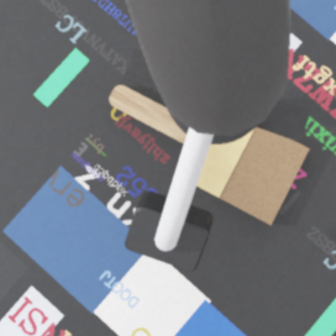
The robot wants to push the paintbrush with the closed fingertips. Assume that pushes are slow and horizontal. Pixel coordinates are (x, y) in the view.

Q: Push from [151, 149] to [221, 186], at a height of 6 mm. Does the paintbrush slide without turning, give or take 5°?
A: No.

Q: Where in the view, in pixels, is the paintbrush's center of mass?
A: [221, 150]
